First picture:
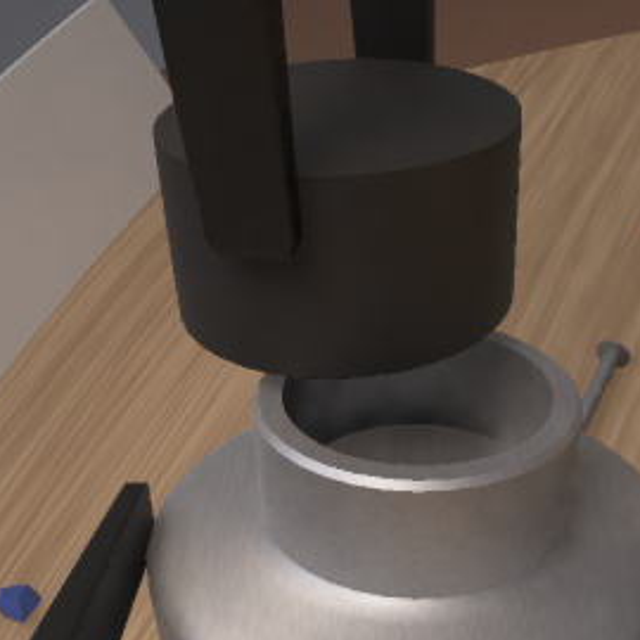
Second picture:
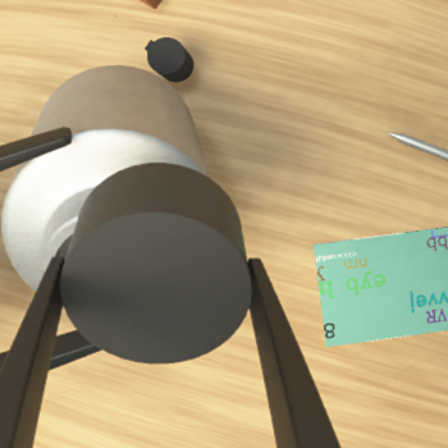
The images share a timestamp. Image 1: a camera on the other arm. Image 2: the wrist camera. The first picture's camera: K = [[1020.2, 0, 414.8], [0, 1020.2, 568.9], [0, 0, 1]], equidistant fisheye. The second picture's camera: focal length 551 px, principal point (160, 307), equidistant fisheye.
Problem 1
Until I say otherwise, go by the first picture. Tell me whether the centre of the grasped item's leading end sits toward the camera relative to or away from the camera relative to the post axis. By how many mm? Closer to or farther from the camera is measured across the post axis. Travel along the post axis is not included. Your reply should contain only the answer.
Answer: away, 20 mm
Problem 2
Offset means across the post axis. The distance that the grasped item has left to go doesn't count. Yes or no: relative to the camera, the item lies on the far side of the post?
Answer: Yes
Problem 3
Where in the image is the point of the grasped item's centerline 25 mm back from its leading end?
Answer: (337, 124)
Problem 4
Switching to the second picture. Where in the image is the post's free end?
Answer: (109, 271)
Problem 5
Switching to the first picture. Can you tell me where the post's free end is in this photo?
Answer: (417, 389)
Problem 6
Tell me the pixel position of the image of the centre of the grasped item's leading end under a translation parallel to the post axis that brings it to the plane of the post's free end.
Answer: (346, 323)
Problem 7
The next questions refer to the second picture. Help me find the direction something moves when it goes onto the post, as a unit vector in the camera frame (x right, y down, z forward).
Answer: [-0.05, -0.63, 0.77]
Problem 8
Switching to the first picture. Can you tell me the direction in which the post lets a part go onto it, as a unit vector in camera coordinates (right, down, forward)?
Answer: [-0.01, 0.76, 0.64]
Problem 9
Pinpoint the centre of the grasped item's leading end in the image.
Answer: (345, 288)
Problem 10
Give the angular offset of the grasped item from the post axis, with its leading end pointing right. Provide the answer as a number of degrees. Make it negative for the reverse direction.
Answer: 1
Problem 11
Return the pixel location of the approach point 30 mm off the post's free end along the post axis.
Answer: (421, 167)
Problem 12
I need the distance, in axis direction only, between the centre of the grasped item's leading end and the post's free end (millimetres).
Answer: 6 mm
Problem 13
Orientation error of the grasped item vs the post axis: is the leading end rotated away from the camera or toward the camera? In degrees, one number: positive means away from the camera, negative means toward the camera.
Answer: 4
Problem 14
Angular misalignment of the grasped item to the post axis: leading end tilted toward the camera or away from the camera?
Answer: away
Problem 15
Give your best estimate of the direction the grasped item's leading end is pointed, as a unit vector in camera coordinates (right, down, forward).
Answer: [0.01, 0.71, 0.70]
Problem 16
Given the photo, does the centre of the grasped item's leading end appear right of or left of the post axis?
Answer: left
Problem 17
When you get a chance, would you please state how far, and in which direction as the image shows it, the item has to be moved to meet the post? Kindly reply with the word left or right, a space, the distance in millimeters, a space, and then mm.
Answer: right 10 mm
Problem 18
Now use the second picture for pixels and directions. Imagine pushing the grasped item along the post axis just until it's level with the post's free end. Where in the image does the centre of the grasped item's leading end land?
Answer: (157, 227)
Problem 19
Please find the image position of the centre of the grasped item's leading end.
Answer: (158, 237)
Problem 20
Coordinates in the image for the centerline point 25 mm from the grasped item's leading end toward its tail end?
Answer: (155, 290)
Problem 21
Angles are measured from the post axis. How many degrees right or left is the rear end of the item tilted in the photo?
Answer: 5° left.
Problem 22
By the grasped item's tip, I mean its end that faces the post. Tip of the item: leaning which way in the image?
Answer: Right
